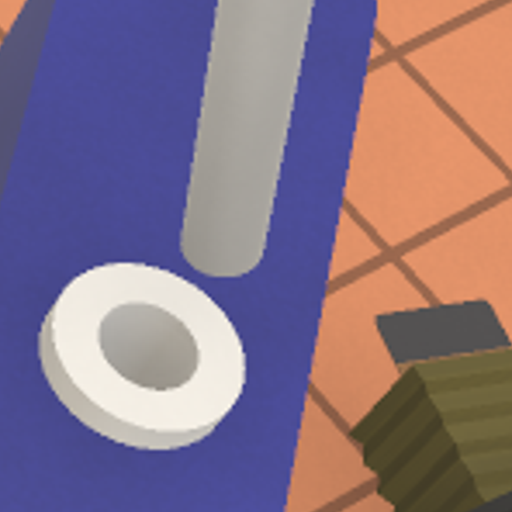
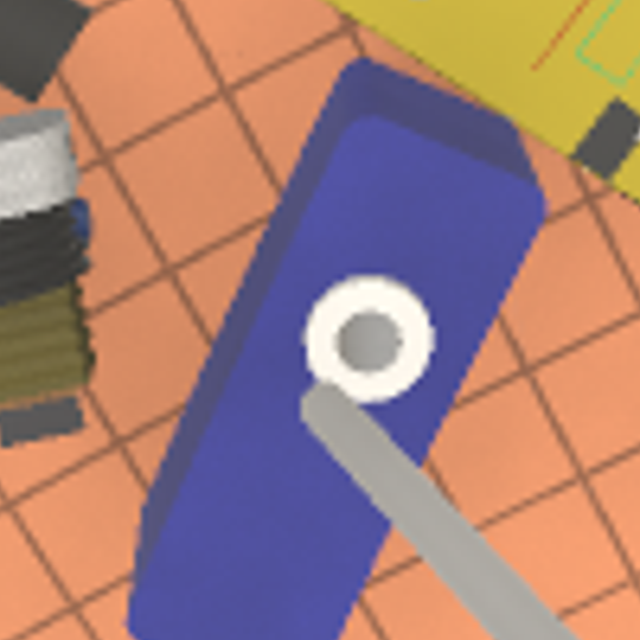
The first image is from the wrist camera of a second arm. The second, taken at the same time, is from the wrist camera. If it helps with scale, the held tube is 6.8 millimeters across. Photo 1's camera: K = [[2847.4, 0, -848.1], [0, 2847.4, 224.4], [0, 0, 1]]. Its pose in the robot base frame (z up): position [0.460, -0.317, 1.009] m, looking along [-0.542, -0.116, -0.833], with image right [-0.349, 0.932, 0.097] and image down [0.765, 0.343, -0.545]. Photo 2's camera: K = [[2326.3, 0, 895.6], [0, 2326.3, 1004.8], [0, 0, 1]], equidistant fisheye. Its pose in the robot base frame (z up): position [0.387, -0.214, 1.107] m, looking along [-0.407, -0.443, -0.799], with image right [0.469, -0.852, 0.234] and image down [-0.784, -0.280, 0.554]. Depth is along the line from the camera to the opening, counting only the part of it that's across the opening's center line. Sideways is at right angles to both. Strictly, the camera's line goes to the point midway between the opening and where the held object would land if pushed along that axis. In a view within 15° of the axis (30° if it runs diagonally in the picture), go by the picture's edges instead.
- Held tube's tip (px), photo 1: (222, 244)
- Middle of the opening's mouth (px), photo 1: (148, 345)
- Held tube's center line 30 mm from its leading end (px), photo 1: (259, 34)
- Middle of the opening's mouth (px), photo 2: (368, 342)
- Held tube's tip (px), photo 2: (324, 405)
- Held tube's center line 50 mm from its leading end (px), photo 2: (458, 553)
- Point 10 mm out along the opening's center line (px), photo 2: (371, 365)
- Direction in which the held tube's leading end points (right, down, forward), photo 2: [-0.51, -0.55, 0.67]
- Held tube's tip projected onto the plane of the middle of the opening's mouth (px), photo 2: (323, 391)
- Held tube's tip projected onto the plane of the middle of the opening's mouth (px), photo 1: (195, 279)
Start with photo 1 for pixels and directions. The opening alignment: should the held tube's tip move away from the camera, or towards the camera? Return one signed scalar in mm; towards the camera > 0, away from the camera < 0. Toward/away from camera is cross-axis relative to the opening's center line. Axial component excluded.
+9.2
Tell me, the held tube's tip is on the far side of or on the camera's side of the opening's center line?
Far side
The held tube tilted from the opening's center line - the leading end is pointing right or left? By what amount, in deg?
Right, 14°
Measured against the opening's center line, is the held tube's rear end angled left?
Yes
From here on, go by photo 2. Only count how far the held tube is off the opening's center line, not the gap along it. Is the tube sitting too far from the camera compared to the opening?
Yes
